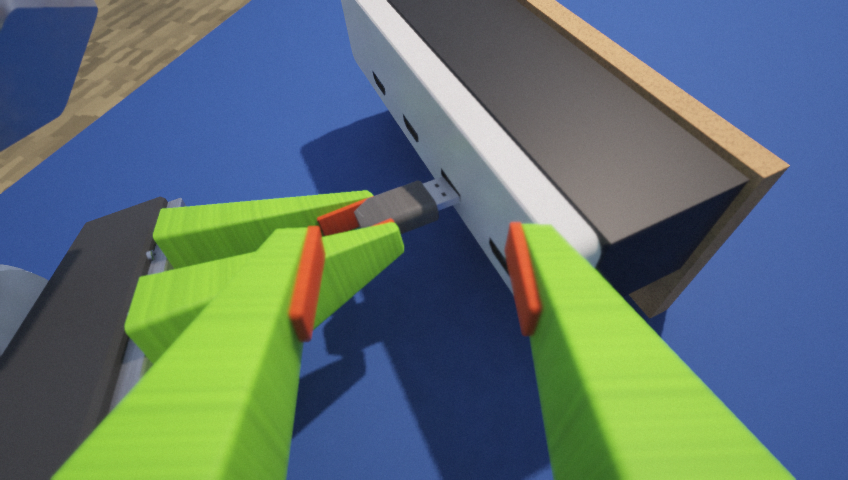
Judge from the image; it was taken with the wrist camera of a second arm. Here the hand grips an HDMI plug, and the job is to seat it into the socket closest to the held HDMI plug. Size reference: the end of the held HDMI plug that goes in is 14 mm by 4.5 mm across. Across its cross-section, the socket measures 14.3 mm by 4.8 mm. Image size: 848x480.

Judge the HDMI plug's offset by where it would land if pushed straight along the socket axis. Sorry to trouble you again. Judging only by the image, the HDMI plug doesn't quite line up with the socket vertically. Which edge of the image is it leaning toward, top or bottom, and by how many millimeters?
Bottom, 1.8 mm
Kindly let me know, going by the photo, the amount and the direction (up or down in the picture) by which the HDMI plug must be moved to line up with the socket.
Up, 1.8 mm
